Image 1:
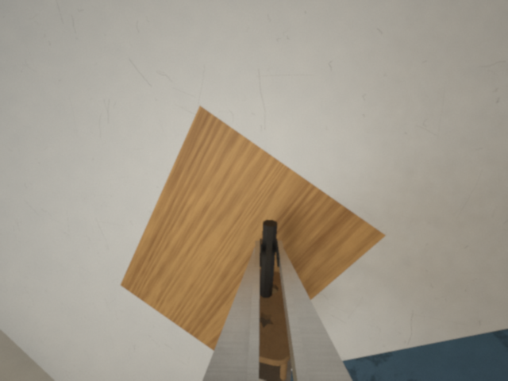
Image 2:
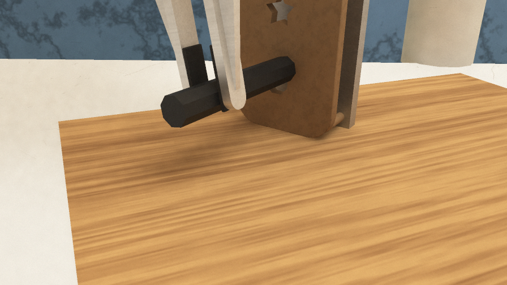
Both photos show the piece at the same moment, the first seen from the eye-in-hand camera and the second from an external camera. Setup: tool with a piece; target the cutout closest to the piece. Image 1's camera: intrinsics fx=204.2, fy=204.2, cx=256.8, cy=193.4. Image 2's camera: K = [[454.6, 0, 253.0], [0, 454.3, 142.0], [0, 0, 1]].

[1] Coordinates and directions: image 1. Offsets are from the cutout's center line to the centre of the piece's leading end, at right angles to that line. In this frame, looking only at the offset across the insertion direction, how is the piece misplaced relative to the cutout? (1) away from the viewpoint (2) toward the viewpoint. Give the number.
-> 2

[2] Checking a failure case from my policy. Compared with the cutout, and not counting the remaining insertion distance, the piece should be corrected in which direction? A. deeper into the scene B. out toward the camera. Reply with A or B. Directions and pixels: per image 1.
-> A

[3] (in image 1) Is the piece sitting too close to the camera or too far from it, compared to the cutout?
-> Too close

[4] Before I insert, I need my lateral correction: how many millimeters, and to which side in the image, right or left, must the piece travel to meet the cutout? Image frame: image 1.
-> 6.1 mm, right

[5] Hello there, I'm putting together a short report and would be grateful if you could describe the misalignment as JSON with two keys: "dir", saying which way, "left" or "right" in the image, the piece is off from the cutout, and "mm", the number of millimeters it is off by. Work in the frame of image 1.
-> {"dir": "left", "mm": 6.1}

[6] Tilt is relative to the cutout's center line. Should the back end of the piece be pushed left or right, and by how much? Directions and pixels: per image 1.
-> Left, 2°

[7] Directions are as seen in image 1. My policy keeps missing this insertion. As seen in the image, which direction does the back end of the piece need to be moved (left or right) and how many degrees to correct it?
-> Left, 2 degrees

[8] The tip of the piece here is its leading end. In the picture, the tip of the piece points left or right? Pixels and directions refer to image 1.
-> left
